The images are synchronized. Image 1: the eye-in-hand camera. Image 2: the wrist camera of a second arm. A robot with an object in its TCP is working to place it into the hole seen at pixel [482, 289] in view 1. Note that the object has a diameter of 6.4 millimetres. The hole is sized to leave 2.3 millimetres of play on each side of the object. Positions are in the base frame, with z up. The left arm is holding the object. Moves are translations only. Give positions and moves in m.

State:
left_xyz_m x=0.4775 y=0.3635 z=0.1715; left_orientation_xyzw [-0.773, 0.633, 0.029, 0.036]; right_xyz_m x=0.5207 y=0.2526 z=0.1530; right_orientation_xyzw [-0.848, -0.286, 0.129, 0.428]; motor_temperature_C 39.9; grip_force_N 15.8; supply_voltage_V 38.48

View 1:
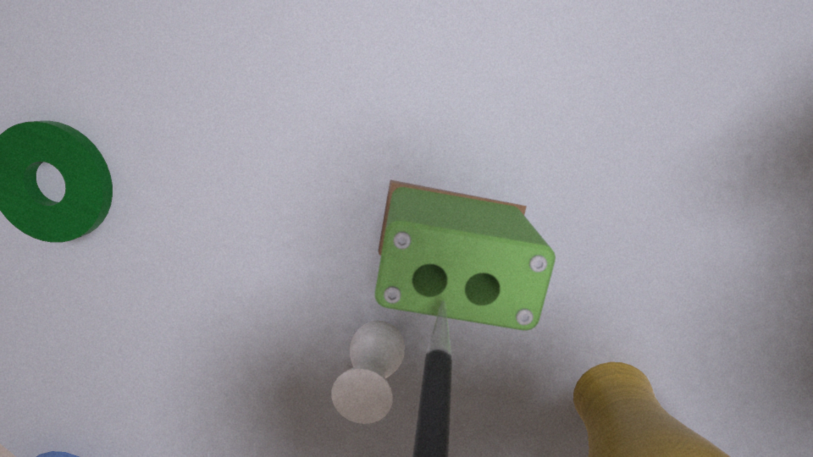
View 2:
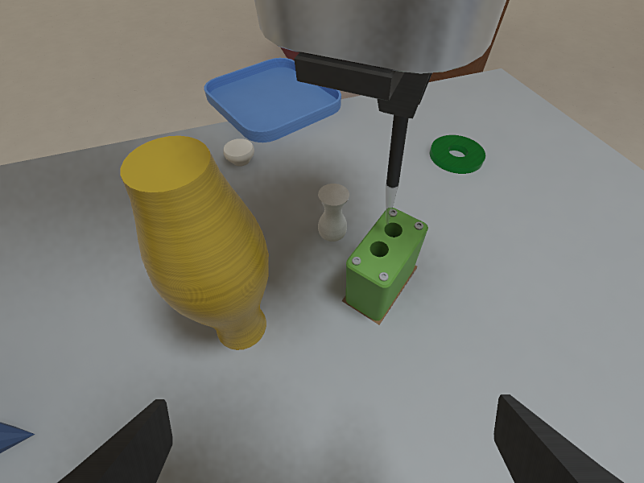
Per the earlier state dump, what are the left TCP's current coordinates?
x=0.4775 y=0.3635 z=0.1715
